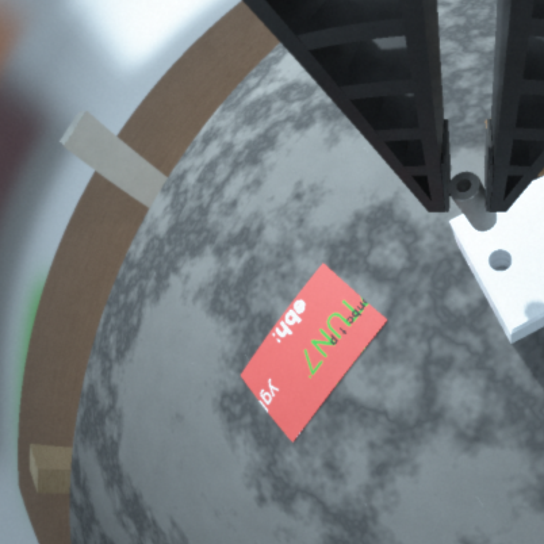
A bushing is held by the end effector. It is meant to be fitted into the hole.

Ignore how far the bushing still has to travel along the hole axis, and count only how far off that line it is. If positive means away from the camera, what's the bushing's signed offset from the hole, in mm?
+4.9 mm
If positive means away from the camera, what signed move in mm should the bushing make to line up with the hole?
-4.9 mm
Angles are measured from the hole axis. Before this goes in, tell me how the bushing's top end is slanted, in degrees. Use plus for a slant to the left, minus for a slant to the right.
+9°
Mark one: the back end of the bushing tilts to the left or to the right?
left
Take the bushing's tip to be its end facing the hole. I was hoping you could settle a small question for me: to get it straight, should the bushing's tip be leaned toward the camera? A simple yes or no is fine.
Yes
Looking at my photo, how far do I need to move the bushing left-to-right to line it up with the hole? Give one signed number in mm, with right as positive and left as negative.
+4.2 mm
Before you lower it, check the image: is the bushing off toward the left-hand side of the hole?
Yes
